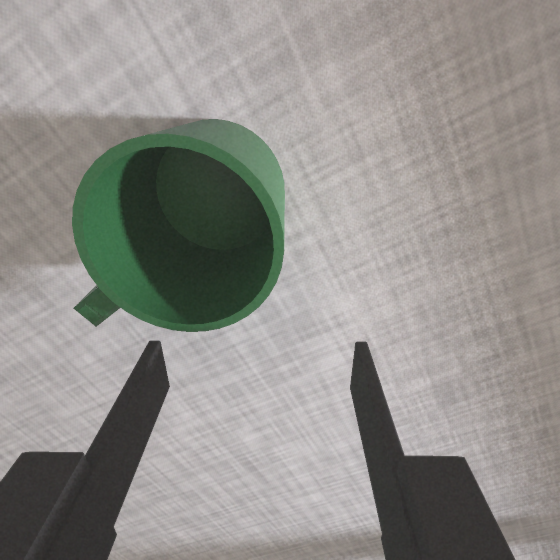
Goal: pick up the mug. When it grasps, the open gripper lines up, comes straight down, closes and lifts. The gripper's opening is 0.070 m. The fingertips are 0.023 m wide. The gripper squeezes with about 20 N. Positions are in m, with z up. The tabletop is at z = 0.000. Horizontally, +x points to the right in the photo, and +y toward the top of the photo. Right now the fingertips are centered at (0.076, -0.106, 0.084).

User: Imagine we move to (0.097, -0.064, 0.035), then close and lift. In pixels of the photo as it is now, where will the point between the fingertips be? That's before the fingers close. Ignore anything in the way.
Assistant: (312, 216)

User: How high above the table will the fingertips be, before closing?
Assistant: 0.035 m

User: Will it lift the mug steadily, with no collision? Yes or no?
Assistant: Yes

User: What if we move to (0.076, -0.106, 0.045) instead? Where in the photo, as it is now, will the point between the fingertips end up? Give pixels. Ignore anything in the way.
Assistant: (264, 308)

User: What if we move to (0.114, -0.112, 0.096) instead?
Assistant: (364, 401)

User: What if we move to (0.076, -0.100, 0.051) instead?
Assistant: (263, 304)

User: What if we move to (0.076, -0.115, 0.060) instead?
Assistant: (262, 344)
